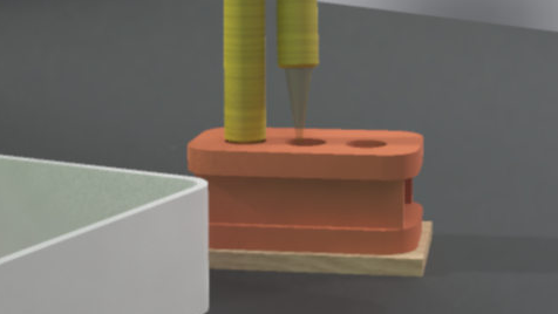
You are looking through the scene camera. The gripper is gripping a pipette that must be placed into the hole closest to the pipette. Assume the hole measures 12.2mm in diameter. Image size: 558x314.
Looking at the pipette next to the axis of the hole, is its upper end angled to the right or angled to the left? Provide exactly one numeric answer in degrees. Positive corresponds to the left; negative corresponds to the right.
1
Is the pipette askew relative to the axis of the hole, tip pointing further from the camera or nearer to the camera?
nearer
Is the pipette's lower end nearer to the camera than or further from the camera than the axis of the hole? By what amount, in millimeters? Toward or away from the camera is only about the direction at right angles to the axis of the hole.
nearer, 0.2 mm
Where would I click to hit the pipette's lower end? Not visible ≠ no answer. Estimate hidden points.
(299, 141)
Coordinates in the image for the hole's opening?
(305, 142)
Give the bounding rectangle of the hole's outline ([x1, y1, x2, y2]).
[284, 138, 326, 146]
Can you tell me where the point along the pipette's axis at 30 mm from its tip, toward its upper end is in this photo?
(297, 37)
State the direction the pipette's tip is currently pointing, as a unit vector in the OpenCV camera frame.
[0.02, 1.00, -0.05]
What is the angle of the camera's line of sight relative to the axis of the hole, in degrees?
79 degrees
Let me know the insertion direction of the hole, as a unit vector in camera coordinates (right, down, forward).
[-0.01, 0.99, 0.10]
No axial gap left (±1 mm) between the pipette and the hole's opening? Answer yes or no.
yes
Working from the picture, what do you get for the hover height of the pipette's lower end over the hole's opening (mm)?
0.3 mm
